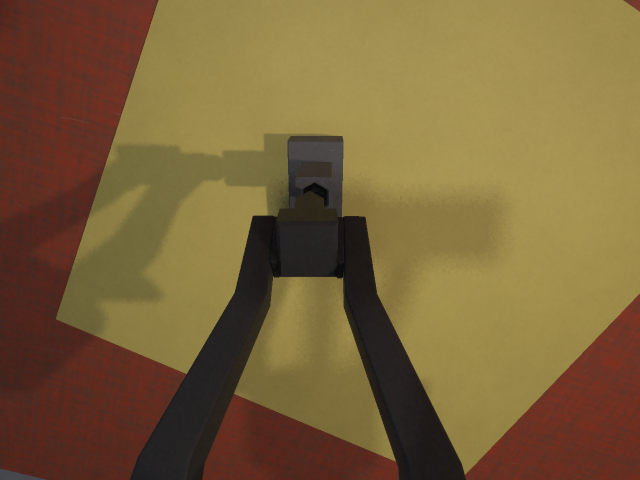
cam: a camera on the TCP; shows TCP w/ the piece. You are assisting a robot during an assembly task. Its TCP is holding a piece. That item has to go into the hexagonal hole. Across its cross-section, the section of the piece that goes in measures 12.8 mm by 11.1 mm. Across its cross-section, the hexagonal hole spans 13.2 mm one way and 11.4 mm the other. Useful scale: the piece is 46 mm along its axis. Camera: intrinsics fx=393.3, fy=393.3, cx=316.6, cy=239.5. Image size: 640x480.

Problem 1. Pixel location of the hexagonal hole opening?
[314, 198]
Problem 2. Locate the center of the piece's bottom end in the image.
[309, 206]
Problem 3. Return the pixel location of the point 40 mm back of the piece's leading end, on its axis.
[307, 243]
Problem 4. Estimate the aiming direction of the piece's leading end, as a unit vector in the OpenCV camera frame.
[0.00, -0.37, 0.93]
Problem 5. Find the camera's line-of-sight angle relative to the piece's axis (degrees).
17 degrees
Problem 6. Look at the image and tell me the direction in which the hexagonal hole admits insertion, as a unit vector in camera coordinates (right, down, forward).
[0.03, -0.37, 0.93]
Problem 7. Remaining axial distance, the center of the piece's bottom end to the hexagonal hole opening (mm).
12 mm
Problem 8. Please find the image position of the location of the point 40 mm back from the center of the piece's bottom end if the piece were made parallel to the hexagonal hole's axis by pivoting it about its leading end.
[304, 243]
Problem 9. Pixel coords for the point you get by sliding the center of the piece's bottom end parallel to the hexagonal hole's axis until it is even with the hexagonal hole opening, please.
[311, 198]
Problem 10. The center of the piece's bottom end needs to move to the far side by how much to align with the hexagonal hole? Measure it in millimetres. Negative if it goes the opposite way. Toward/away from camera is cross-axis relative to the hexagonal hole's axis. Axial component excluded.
0
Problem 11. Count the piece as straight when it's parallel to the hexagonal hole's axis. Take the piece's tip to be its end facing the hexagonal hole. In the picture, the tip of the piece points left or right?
left
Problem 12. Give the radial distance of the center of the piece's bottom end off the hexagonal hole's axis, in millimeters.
1 mm
